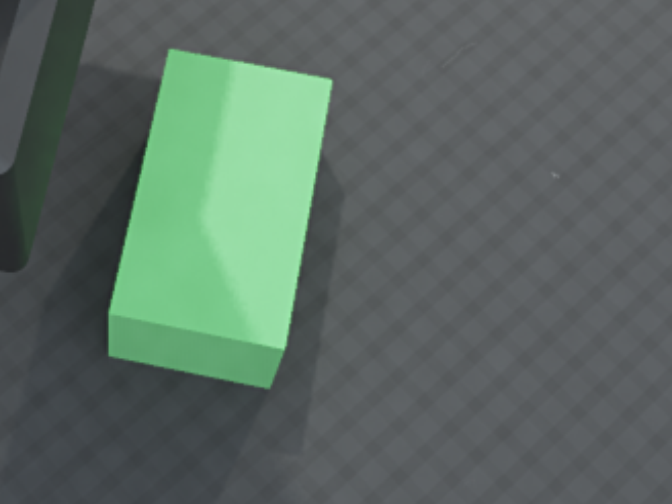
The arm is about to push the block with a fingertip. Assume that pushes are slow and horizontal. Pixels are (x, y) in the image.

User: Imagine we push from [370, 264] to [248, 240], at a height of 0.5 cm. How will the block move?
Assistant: It slides along with almost no turn.
